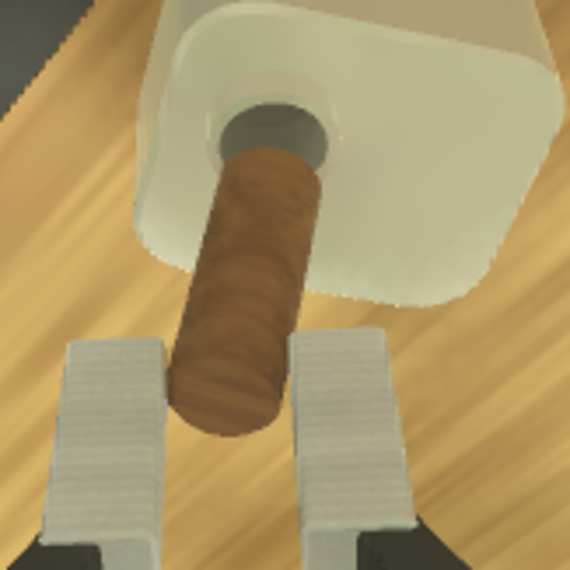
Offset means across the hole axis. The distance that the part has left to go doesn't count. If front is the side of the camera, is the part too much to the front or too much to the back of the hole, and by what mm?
Too much to the back, 2 mm.
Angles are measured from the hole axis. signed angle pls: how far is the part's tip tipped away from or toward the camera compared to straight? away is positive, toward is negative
-2°
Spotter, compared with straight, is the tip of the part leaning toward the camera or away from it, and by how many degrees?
Toward the camera, 2°
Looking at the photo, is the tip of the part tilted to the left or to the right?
To the right.
